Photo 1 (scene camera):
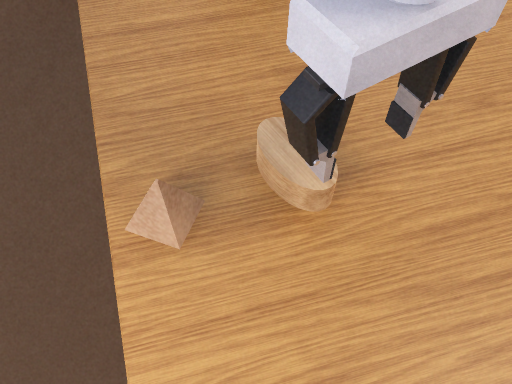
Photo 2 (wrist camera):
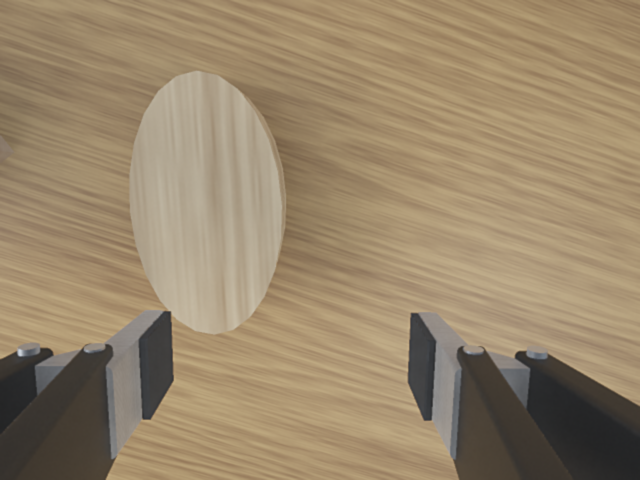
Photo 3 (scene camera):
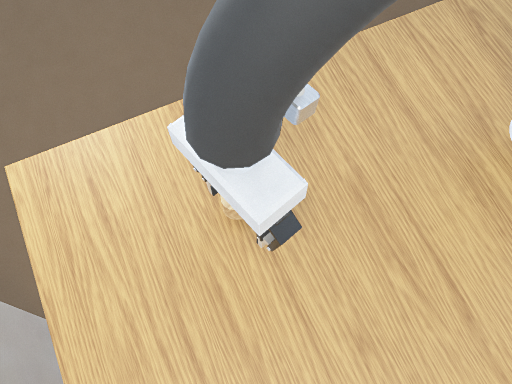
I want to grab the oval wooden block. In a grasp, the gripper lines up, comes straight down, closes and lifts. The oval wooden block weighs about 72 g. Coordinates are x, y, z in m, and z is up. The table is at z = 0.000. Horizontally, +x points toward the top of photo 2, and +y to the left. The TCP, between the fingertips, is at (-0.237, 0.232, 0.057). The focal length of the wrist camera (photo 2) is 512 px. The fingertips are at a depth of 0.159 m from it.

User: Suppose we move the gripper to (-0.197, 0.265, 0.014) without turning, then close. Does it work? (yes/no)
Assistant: yes

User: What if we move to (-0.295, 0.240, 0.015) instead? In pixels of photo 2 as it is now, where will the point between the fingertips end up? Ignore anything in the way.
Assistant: (276, 441)

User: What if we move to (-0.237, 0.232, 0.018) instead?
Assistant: (295, 307)
